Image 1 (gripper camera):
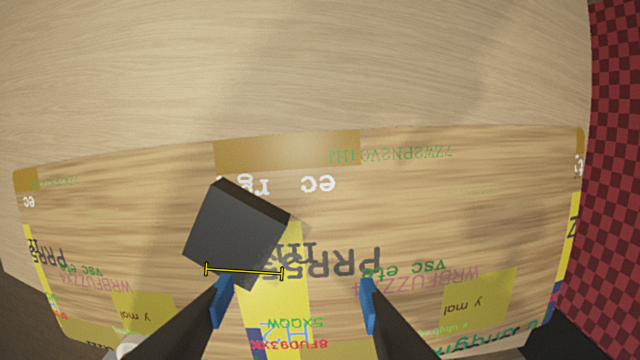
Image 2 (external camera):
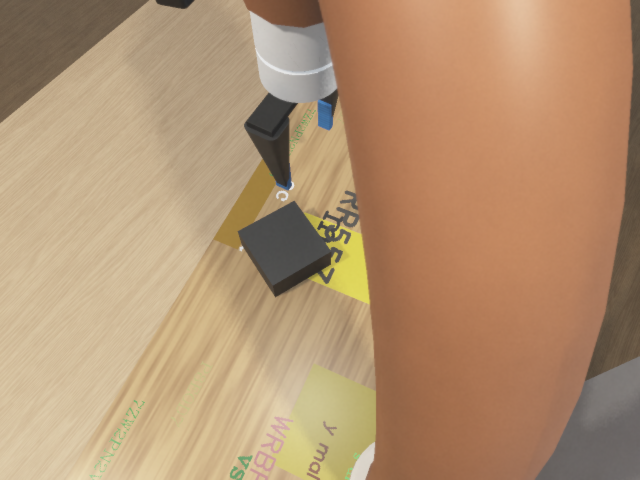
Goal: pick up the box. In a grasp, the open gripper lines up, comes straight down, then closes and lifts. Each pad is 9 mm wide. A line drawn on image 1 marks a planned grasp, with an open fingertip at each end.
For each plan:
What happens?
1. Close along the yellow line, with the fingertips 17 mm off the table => It slips out as the fingers close.
